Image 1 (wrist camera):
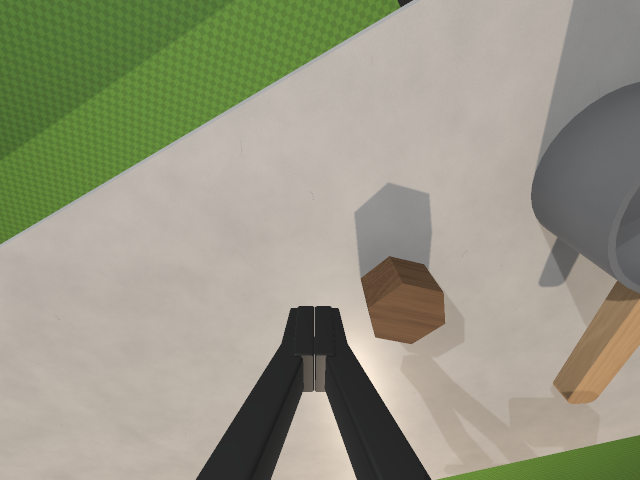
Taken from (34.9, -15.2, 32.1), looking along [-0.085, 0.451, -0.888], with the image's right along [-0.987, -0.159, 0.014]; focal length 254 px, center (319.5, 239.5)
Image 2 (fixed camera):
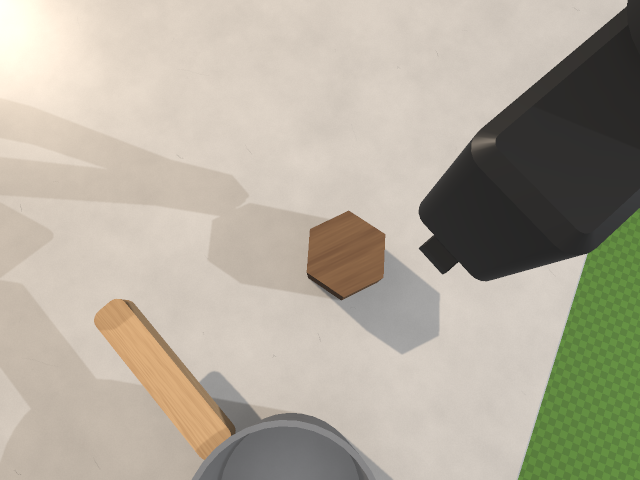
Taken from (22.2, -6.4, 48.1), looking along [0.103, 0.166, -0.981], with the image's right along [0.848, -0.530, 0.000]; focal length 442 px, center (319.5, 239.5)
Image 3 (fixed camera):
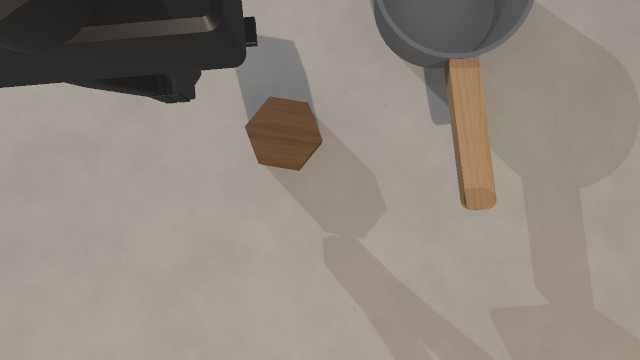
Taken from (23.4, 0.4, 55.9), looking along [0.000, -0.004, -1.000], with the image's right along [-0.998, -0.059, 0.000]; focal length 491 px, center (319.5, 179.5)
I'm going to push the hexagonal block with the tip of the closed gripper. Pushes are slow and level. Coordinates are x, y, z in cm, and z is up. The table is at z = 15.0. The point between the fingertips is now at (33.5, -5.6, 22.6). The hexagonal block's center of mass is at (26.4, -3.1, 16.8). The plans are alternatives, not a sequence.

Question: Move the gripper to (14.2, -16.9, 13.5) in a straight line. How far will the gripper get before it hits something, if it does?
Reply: About 14.2 cm

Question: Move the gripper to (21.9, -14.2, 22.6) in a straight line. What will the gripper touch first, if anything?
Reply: Nothing

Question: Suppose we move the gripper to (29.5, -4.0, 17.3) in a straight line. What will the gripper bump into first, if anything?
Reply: The hexagonal block

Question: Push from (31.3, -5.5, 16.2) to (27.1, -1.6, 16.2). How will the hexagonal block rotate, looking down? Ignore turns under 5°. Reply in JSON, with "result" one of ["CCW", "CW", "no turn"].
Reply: {"result": "CCW"}

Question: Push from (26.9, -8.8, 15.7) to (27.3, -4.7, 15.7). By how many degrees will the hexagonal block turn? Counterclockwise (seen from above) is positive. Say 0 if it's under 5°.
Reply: 19

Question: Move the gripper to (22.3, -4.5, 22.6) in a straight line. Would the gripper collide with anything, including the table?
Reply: No

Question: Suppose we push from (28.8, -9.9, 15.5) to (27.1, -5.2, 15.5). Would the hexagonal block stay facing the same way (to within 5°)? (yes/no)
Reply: yes

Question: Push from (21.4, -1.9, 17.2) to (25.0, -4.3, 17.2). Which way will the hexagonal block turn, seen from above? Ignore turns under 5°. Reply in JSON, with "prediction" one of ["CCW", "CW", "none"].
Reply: {"prediction": "CCW"}

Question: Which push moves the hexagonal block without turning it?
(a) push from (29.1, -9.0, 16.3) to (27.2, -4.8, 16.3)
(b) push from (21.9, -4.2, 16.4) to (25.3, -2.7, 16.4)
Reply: (a)

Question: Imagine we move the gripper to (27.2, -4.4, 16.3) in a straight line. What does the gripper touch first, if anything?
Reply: The hexagonal block
